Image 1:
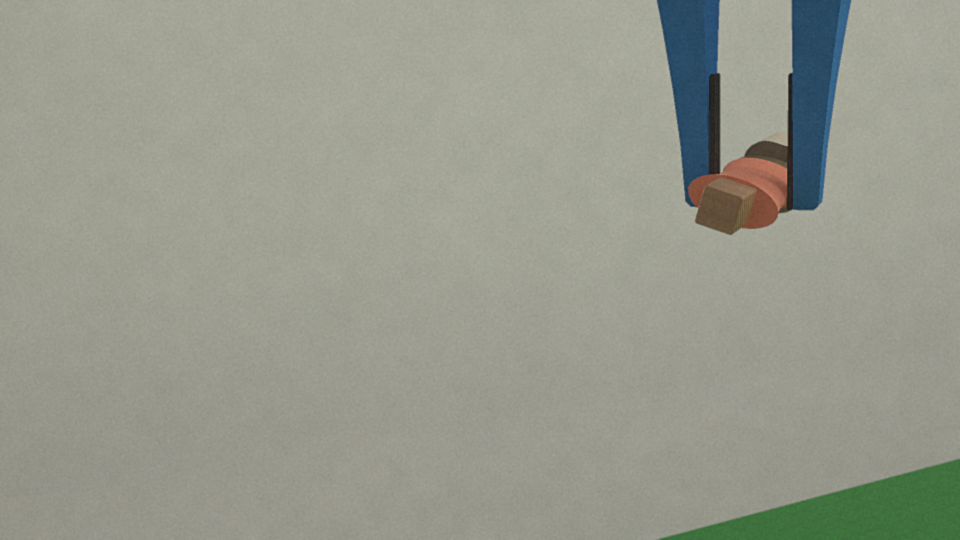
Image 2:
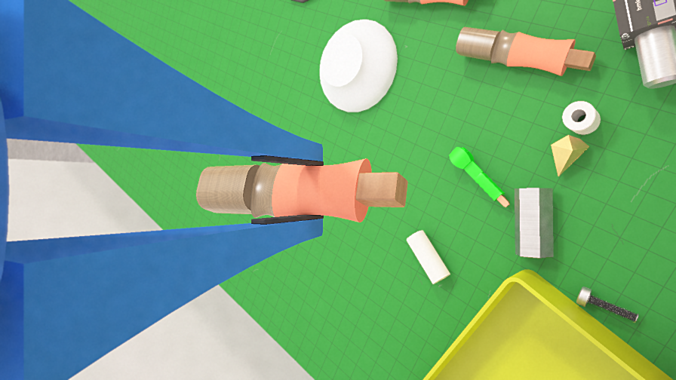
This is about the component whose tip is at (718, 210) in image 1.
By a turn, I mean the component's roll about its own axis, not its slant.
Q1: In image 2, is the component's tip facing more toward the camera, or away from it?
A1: toward
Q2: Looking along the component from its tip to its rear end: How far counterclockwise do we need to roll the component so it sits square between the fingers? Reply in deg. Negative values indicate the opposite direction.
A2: 17
